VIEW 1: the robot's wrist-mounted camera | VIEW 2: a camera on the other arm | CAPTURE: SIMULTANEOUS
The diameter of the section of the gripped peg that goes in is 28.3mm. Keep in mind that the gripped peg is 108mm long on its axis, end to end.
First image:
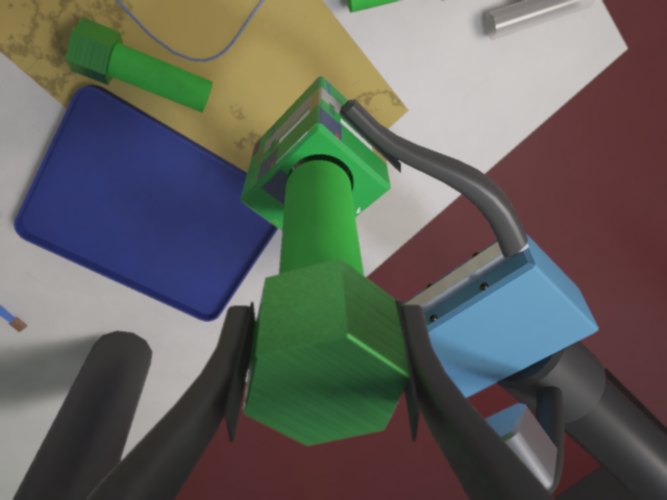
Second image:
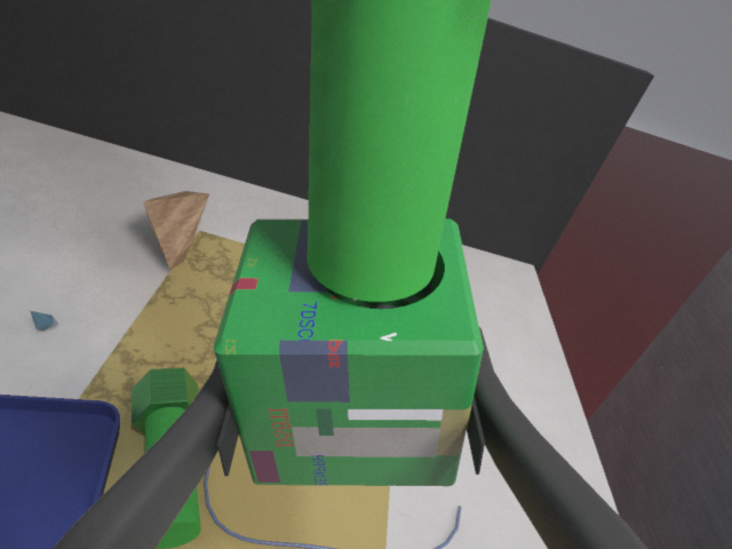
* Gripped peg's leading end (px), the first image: (318, 190)
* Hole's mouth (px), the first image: (320, 183)
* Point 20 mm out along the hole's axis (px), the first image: (319, 210)
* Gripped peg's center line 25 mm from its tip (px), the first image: (319, 220)
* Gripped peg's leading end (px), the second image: (371, 258)
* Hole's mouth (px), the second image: (380, 264)
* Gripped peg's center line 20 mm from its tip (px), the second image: (380, 178)
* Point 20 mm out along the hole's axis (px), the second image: (381, 187)
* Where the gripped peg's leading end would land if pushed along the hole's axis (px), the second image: (371, 266)
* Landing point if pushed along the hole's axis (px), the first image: (318, 187)

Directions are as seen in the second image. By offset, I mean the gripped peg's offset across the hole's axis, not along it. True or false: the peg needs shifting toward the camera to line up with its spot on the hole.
False

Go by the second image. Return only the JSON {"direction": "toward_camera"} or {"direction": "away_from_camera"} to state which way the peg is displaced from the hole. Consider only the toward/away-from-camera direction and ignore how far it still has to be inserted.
{"direction": "toward_camera"}

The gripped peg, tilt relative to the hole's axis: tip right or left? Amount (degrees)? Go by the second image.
5° left

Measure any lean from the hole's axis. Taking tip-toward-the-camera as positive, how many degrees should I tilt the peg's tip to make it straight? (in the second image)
-2 degrees

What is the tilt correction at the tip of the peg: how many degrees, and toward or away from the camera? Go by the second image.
2° away from the camera
